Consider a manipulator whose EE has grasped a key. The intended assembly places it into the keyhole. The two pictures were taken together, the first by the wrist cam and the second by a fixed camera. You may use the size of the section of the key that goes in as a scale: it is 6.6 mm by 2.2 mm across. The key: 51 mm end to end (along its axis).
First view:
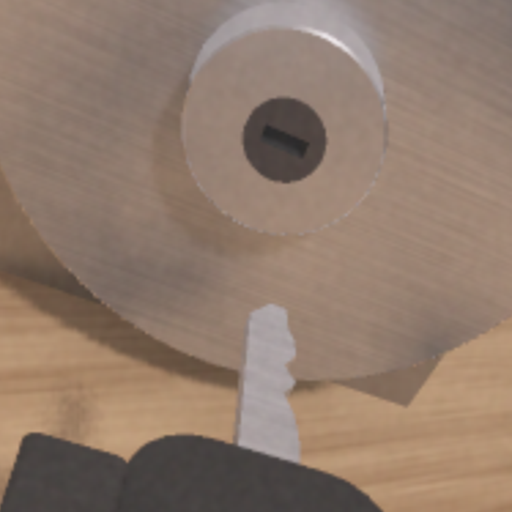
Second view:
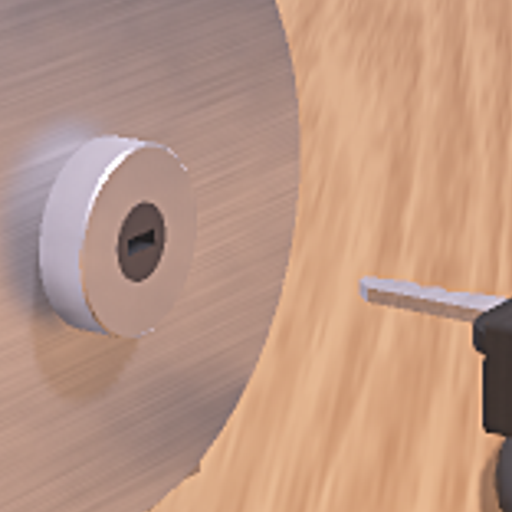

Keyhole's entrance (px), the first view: (284, 141)
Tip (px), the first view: (275, 313)
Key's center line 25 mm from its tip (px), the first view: (265, 470)
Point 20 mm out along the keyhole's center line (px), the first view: (280, 214)
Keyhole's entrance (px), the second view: (141, 242)
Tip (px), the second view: (362, 285)
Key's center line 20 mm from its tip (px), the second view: (476, 307)
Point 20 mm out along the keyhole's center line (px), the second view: (244, 262)
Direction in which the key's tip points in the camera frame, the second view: [-0.80, -0.26, 0.54]
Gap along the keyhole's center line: 42 mm
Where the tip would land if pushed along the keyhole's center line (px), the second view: (141, 241)
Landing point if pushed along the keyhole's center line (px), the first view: (285, 141)
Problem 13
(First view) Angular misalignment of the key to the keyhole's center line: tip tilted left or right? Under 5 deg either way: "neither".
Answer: neither
